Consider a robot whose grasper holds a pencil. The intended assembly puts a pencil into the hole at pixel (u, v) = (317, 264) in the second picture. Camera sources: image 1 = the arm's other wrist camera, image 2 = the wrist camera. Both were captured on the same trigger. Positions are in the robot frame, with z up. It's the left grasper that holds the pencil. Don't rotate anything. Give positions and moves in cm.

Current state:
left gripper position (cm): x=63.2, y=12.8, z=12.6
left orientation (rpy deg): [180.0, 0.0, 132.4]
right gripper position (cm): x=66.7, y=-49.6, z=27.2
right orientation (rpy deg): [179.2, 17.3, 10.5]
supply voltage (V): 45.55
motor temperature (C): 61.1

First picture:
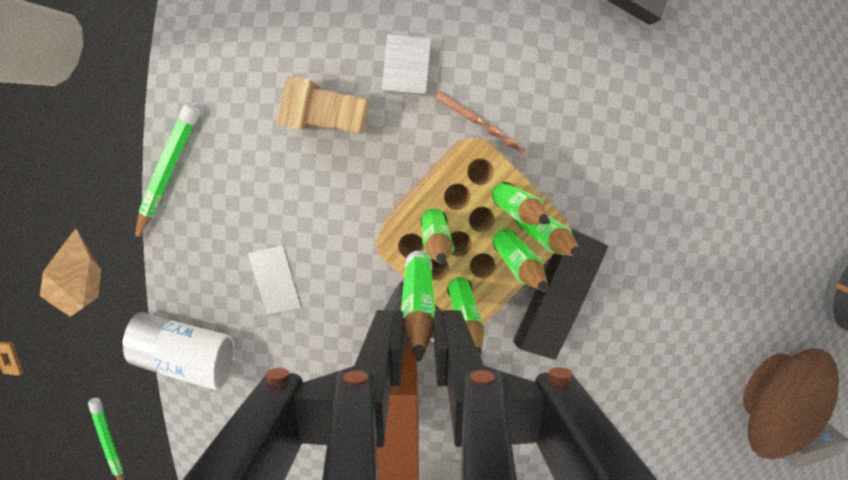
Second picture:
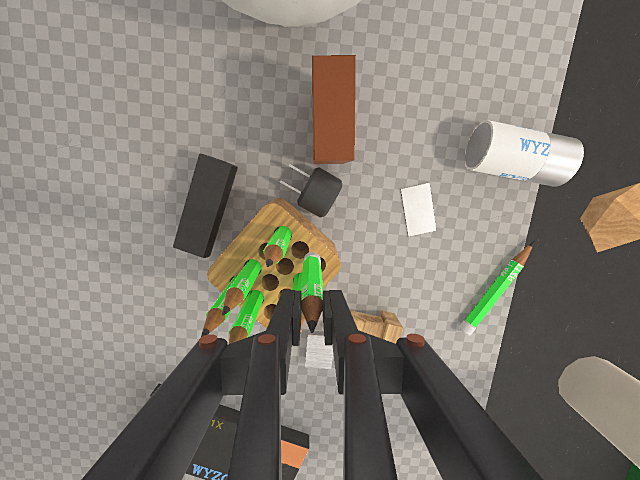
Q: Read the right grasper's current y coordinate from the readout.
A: -49.6 cm
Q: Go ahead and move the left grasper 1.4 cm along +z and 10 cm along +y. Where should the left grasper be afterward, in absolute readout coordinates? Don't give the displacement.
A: x=63.2, y=22.8, z=14.0
